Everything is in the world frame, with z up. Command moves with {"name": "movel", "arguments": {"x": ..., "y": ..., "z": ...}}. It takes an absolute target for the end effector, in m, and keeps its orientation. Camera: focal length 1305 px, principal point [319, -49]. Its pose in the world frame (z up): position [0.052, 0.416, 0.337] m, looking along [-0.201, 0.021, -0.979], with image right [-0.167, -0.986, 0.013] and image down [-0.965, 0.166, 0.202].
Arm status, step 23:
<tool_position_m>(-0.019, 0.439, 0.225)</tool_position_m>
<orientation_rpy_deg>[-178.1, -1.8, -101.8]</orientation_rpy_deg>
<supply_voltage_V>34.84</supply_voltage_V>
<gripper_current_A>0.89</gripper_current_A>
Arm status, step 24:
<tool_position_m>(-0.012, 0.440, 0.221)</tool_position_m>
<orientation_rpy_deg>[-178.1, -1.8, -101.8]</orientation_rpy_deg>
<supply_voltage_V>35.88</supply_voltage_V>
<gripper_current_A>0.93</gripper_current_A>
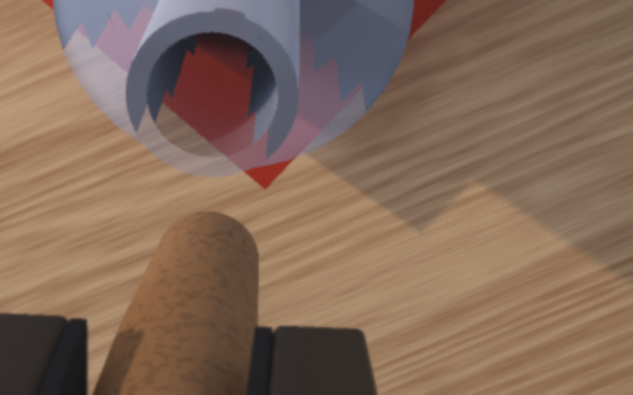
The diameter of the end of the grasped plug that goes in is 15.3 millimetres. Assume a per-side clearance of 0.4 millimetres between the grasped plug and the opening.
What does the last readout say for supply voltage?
35.88 V

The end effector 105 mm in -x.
{"name": "movel", "arguments": {"x": -0.117, "y": 0.440, "z": 0.221}}

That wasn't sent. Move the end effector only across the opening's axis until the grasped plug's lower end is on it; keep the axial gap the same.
{"name": "movel", "arguments": {"x": 0.008, "y": 0.436, "z": 0.221}}
